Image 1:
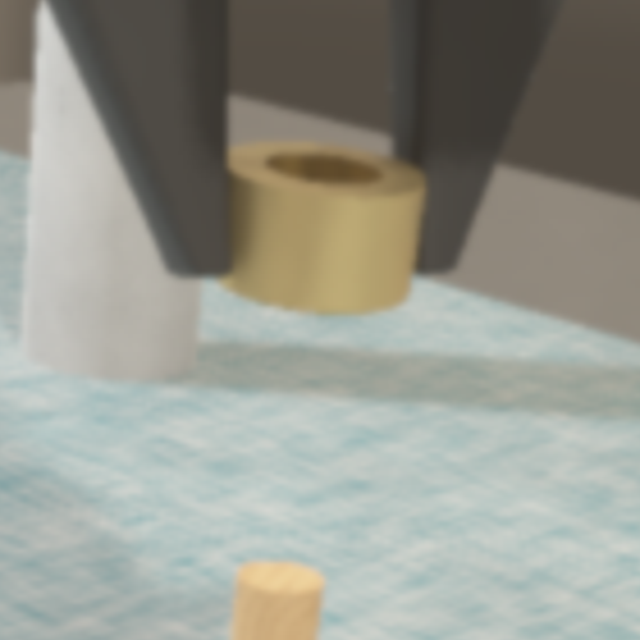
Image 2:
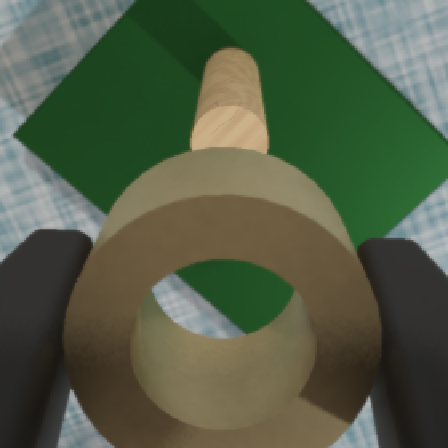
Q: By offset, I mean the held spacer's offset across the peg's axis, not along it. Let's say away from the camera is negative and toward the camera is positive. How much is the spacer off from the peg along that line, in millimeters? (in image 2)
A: -1.0 mm
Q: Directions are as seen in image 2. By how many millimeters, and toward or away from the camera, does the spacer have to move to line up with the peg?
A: 1.0 mm toward the camera.
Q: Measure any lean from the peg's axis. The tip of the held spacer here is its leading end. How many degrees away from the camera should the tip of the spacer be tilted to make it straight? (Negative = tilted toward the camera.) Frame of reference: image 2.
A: -3°
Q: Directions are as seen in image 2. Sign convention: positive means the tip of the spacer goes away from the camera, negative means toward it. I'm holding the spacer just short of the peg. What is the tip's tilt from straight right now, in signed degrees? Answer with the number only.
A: 3
